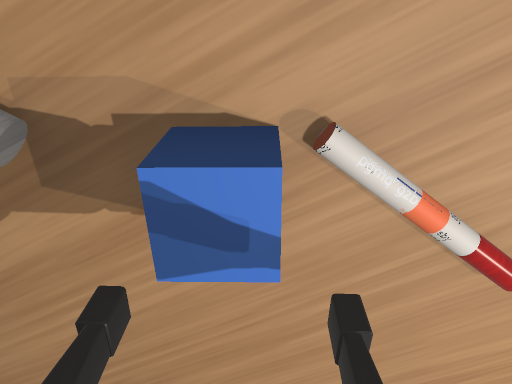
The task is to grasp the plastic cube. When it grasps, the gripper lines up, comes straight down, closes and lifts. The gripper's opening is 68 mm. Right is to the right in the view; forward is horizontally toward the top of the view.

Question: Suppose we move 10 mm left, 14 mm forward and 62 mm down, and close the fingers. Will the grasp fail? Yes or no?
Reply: No
